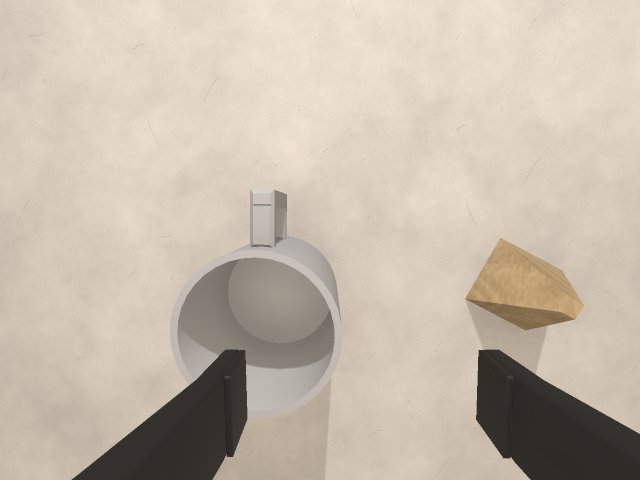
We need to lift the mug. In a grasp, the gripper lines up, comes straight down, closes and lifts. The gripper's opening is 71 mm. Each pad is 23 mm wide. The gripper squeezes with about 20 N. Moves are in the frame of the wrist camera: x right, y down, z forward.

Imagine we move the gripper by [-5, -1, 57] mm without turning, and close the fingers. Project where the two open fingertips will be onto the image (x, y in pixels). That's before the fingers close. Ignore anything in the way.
[262, 331] and [410, 331]

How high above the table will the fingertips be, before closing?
75 mm

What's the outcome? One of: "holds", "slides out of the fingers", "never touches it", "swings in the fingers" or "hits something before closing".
holds
